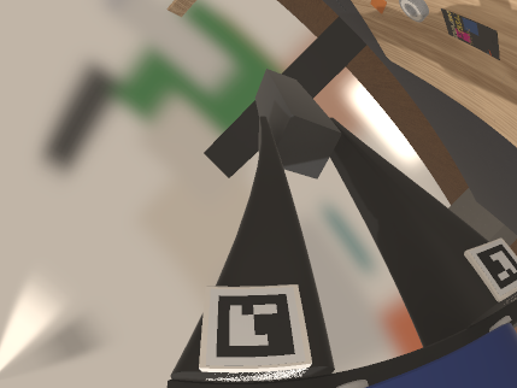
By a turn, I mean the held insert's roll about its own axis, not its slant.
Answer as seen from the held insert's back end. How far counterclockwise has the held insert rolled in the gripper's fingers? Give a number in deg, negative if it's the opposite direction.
-19
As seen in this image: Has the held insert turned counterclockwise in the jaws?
no
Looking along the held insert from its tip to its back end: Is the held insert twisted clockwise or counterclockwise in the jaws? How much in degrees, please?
counterclockwise, 19°
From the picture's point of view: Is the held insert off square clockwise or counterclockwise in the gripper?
clockwise
